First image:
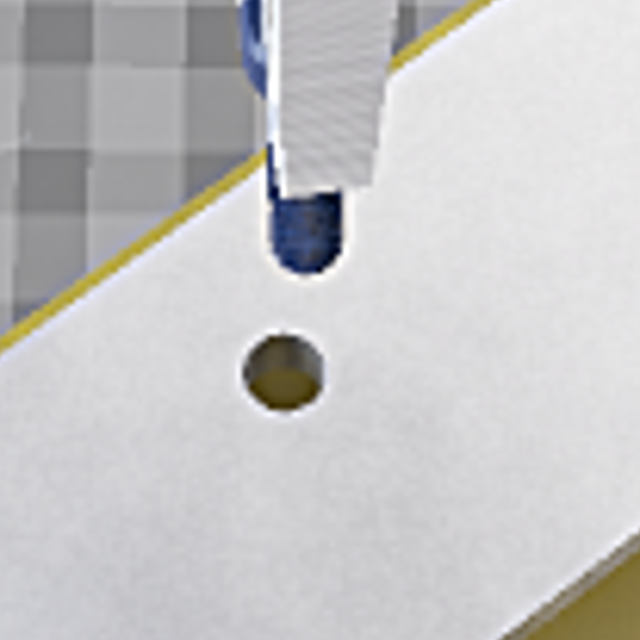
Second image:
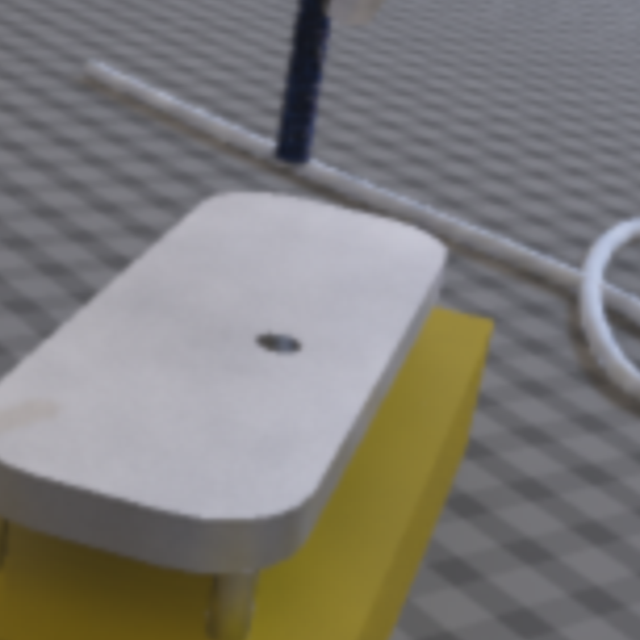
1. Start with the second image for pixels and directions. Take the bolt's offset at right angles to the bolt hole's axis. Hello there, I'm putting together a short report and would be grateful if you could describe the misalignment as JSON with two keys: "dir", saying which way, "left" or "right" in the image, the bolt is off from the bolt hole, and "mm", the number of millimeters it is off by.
{"dir": "left", "mm": 2.2}
